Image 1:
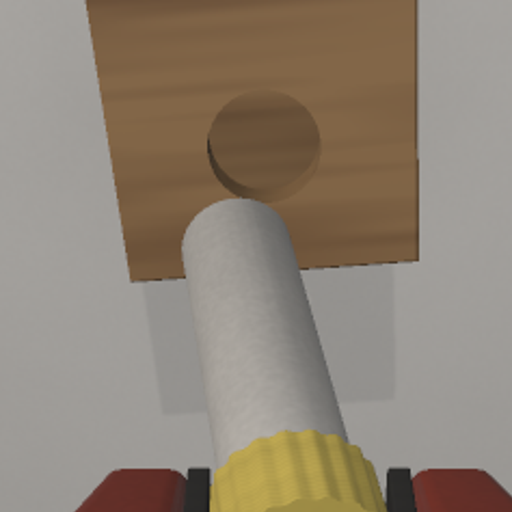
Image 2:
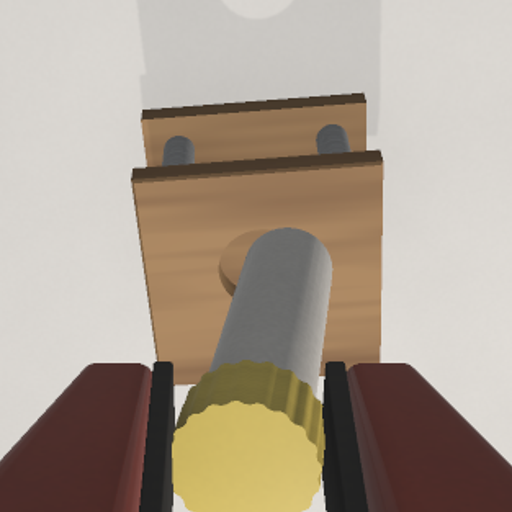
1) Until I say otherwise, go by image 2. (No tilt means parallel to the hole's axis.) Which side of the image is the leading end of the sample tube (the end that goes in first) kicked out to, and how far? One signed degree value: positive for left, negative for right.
-7°
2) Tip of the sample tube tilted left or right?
Right
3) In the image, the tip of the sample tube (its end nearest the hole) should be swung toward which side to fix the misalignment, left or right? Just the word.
left
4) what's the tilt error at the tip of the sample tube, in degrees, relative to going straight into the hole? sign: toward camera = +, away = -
-7°
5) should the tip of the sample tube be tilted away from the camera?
no
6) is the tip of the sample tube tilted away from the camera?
yes
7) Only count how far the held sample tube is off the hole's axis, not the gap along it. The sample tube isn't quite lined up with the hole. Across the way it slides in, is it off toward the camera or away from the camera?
toward
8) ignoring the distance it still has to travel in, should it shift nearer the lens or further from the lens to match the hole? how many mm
further from the lens, 6 mm
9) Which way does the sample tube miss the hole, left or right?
right
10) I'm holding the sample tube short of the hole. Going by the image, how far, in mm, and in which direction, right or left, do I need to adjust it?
4 mm, left
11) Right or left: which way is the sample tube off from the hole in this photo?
It's off to the right.
